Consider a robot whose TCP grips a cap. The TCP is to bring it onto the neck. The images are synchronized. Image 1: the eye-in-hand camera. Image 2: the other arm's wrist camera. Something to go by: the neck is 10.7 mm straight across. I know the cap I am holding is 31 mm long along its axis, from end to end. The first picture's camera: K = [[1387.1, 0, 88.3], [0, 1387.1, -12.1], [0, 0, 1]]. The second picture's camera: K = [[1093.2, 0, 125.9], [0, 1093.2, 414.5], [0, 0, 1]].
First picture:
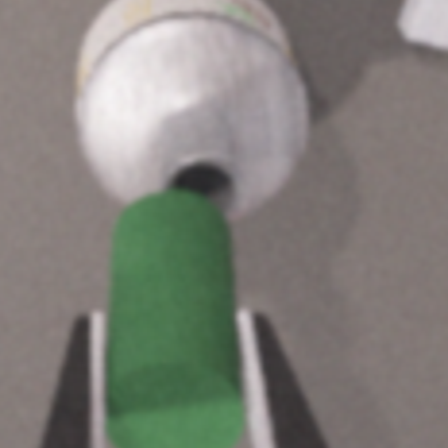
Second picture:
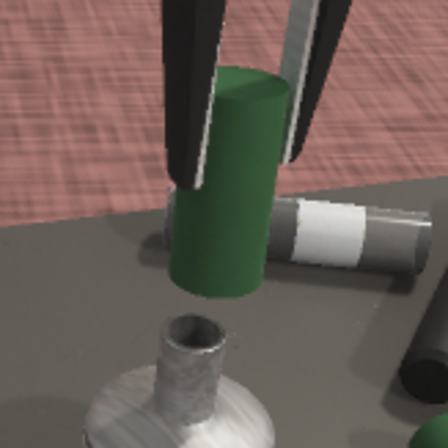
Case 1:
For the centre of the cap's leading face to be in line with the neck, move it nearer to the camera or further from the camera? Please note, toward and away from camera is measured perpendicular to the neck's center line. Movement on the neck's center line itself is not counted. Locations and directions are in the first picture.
Nearer

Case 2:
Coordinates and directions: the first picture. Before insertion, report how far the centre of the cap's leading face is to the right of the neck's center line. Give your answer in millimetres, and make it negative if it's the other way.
-4.6

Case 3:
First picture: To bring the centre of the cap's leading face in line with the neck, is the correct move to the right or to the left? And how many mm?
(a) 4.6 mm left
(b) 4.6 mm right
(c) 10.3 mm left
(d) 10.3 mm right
b

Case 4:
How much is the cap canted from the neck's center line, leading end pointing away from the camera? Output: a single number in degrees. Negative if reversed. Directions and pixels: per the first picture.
-6

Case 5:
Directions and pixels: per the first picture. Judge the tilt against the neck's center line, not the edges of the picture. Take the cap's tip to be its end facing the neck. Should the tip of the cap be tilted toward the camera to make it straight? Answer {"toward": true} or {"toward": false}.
{"toward": false}

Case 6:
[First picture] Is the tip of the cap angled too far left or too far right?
Too far right

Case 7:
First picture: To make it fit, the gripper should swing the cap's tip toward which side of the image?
Left

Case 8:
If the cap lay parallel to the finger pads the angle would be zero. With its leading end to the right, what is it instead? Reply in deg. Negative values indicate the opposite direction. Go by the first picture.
3

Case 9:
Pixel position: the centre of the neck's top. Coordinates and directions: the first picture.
[202, 193]

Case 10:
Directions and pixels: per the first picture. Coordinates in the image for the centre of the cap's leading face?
[172, 238]

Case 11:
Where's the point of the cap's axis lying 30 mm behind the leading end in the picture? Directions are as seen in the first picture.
[172, 408]

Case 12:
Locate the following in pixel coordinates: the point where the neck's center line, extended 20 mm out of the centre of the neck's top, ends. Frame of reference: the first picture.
[214, 275]

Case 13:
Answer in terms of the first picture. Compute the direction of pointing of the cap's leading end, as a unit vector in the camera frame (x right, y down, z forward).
[0.05, -0.44, 0.90]

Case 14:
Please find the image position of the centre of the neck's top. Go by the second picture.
[193, 331]

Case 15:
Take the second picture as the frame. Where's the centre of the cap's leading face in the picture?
[214, 276]

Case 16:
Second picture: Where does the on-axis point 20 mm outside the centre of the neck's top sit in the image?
[209, 224]

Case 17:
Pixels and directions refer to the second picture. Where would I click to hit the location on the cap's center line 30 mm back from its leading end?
[236, 91]

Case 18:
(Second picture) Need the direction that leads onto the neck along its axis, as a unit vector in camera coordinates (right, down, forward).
[-0.08, 0.75, 0.66]

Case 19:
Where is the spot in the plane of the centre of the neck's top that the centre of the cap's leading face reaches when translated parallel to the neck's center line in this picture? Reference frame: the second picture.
[208, 317]

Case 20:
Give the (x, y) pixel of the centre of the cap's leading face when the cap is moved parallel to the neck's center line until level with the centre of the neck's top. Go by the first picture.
[169, 207]
